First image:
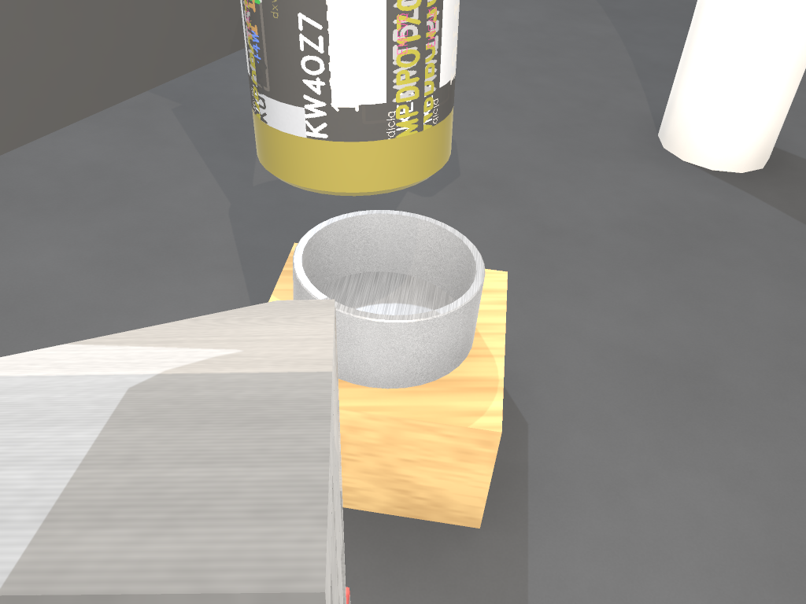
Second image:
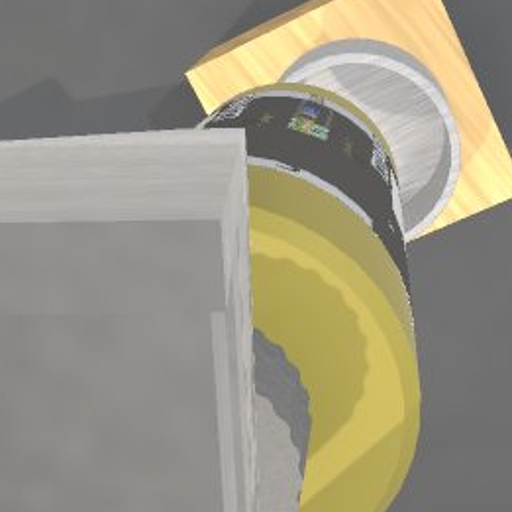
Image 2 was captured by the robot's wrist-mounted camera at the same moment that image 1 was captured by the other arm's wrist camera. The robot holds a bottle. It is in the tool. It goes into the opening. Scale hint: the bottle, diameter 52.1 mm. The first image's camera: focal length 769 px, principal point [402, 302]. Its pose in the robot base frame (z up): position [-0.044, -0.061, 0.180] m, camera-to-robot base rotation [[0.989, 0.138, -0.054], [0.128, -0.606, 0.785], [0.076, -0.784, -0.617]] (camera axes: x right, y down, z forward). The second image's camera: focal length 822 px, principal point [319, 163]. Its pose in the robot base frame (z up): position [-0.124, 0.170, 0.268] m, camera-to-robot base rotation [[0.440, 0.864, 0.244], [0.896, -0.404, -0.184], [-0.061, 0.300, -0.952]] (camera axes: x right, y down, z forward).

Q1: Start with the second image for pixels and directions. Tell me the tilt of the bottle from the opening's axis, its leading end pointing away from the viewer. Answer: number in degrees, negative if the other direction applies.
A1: 4
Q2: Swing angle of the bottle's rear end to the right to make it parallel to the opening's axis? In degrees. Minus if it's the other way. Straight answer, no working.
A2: 1
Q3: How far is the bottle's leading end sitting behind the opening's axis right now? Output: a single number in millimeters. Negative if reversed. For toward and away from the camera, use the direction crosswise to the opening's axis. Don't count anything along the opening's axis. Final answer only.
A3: -2.1
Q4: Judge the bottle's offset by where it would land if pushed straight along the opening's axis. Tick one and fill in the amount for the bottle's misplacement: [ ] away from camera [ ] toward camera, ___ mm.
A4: Toward camera, 2.1 mm
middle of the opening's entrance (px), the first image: [389, 259]
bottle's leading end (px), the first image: [354, 153]
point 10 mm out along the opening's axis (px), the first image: [391, 233]
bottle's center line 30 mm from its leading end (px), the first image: [352, 42]
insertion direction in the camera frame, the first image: [-0.08, 0.78, 0.62]
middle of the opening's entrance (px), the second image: [355, 157]
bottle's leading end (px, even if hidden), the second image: [290, 189]
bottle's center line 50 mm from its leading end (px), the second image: [261, 262]
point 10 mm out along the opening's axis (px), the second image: [354, 168]
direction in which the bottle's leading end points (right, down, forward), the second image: [0.07, -0.23, 0.97]
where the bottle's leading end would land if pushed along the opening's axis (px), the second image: [303, 141]
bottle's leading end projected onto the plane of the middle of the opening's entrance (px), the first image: [349, 276]
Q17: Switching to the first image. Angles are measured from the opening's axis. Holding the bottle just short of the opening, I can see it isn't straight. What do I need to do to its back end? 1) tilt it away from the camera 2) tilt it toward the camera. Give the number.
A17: 2
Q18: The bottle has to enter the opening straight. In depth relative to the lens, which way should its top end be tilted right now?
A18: Toward the lens
